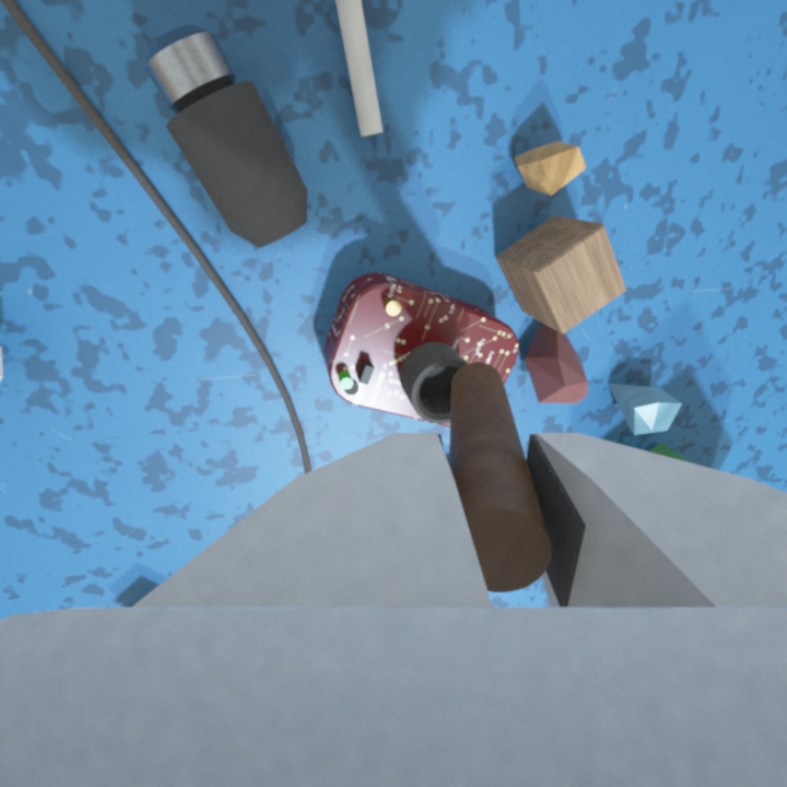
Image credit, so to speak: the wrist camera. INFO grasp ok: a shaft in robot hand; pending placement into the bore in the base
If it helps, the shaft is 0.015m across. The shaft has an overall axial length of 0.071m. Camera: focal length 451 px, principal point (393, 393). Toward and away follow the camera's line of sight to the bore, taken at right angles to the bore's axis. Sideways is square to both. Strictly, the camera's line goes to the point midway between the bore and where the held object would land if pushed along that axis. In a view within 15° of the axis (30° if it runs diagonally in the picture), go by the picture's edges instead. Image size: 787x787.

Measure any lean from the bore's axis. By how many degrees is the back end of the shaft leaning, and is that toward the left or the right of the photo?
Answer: 12°, toward the left.

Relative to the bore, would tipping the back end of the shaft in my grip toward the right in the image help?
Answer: Yes

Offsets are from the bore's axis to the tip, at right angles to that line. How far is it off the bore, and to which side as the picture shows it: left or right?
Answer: 8.2 mm to the right

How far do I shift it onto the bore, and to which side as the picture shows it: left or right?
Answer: 8.2 mm to the left

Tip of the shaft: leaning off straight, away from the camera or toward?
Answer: Away

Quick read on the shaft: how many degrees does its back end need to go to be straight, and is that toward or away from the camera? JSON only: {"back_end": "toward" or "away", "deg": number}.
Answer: {"back_end": "away", "deg": 17}

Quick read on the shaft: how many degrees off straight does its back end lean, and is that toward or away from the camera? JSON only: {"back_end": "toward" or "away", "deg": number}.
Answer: {"back_end": "toward", "deg": 17}
